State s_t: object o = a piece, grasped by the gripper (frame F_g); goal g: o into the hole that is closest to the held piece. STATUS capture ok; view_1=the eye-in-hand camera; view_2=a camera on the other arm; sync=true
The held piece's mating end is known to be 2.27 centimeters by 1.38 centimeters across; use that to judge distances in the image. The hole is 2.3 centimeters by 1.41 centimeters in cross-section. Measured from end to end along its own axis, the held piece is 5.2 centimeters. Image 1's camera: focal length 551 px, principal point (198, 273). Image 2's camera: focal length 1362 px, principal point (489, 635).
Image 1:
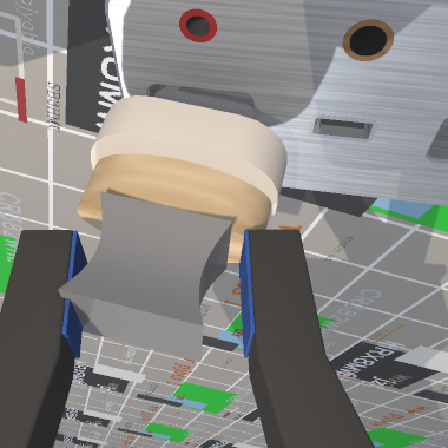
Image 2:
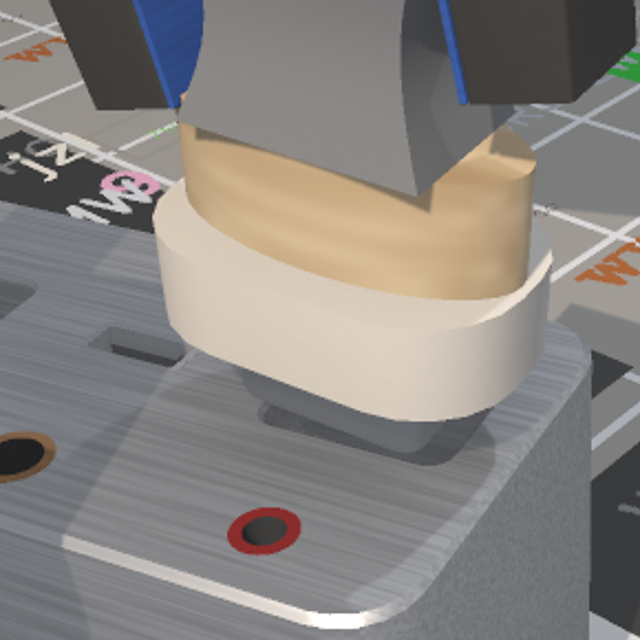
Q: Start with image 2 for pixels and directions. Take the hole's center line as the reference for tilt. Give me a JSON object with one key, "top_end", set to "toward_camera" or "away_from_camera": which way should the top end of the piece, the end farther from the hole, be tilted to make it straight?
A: {"top_end": "away_from_camera"}

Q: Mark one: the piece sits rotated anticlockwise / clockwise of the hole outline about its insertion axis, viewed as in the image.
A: clockwise

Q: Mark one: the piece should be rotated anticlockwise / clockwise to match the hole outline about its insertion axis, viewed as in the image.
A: anticlockwise

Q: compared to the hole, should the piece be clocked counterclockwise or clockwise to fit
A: counterclockwise

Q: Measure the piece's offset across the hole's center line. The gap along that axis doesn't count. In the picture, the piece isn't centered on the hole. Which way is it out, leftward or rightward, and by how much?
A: Leftward, 2 mm

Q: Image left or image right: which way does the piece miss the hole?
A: Image left

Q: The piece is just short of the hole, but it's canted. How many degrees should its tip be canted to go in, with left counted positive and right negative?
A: -5°
